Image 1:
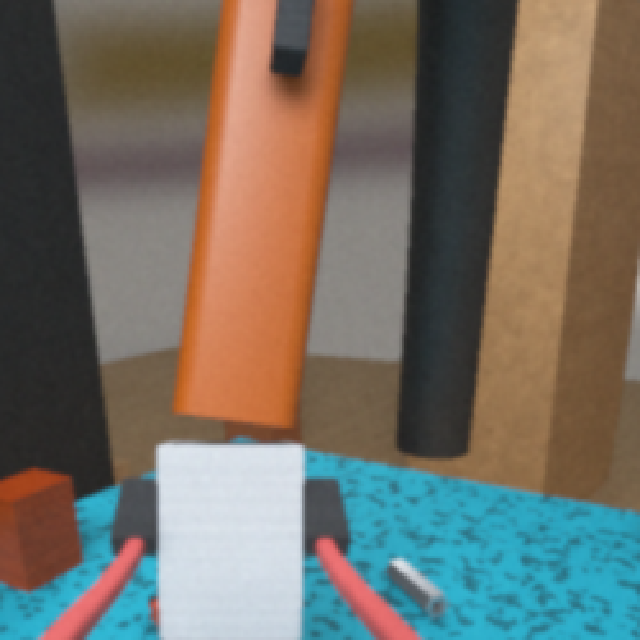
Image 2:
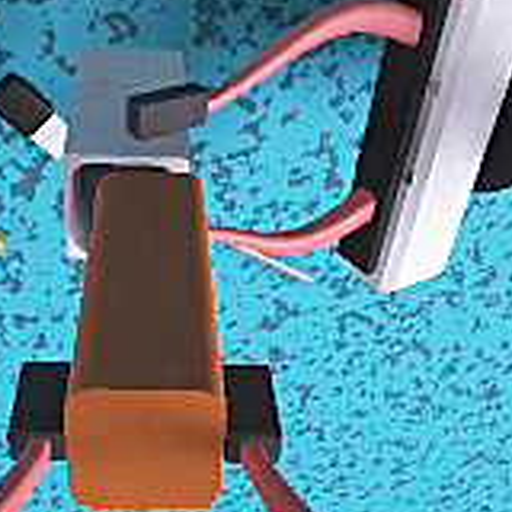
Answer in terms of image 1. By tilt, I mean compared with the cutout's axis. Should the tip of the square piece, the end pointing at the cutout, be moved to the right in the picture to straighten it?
Yes
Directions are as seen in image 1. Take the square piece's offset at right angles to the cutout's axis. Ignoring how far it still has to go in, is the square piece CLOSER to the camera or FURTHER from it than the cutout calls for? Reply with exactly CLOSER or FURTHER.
CLOSER
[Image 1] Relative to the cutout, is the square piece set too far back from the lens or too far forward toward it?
Too far forward toward the lens, 7.6 mm.
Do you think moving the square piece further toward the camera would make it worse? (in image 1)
Yes
